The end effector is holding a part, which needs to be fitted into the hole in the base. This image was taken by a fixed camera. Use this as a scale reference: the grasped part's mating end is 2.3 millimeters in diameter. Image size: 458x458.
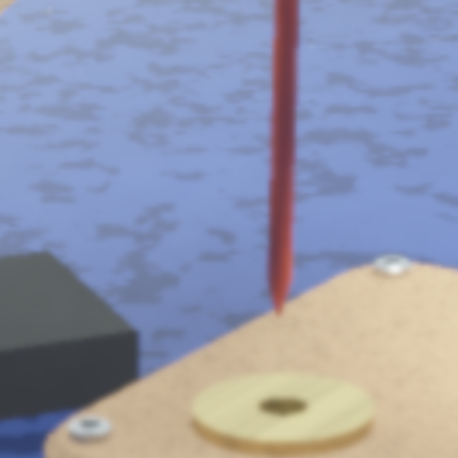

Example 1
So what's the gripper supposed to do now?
It's lined up and straight, so guide it straight in.
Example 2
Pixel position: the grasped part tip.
[278, 316]
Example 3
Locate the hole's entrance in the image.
[282, 406]
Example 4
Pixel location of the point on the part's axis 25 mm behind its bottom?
[285, 42]
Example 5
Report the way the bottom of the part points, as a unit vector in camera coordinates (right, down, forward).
[0.04, 0.86, 0.50]
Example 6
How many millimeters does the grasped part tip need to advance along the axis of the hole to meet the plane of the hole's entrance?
9 mm
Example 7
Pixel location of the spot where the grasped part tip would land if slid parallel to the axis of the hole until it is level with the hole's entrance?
[276, 404]
